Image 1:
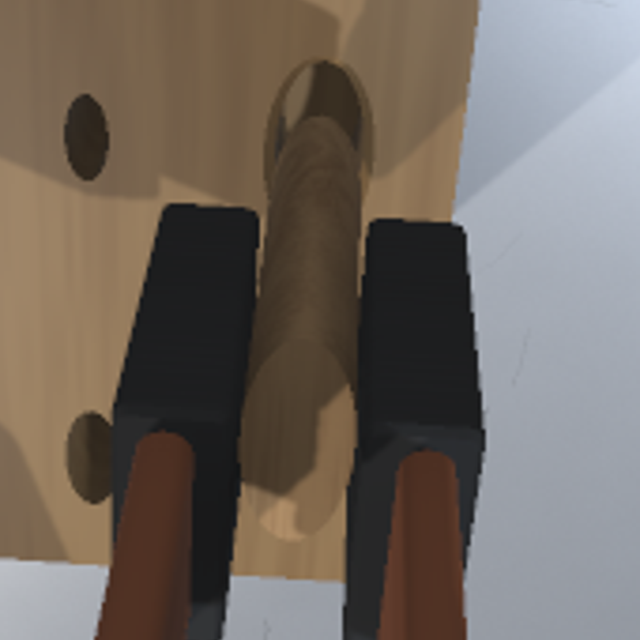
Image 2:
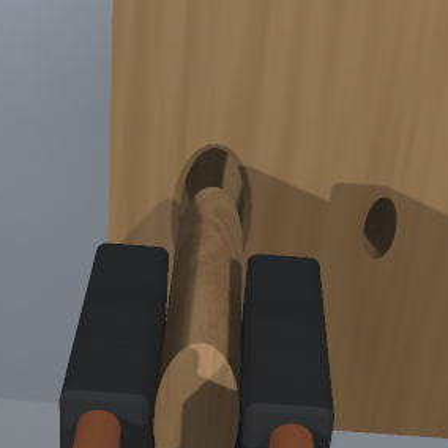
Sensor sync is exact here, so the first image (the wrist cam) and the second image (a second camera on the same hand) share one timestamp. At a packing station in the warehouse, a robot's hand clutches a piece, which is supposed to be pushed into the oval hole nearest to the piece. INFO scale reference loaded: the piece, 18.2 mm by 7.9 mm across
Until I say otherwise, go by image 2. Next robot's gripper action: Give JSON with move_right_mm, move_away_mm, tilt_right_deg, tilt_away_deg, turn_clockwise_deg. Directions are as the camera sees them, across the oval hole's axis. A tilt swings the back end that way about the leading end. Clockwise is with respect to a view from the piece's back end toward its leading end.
{"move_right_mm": 0.0, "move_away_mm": 0.0, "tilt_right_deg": 0, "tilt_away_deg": 1, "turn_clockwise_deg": 0}
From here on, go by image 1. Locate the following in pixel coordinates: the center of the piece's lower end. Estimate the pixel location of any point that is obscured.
(314, 207)
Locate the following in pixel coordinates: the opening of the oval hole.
(318, 155)
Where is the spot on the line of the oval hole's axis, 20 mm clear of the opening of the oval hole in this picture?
(309, 284)
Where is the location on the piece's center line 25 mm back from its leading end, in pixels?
(300, 402)
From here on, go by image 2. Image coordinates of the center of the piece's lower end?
(208, 254)
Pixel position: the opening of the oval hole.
(211, 216)
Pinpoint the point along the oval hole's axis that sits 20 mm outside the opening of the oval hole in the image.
(204, 310)
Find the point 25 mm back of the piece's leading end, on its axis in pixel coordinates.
(198, 392)
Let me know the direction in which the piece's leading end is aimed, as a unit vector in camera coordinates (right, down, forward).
[0.02, -0.47, 0.88]
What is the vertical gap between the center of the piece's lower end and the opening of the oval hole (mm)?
8.7 mm
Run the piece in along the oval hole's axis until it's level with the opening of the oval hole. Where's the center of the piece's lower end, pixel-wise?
(211, 216)
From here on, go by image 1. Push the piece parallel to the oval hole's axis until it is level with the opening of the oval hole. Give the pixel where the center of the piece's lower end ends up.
(318, 155)
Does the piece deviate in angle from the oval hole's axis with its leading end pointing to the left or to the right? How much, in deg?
0°
